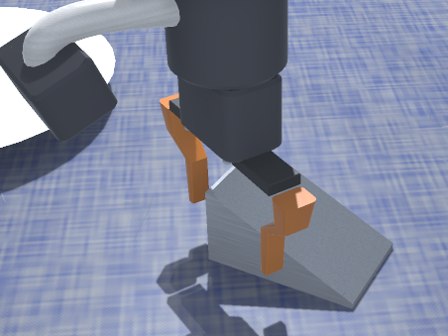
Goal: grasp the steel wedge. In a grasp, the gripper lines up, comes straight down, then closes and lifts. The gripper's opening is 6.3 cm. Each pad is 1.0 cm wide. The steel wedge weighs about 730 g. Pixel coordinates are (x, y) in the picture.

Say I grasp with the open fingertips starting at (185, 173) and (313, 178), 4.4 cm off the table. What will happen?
The fingers miss it, and close on air.
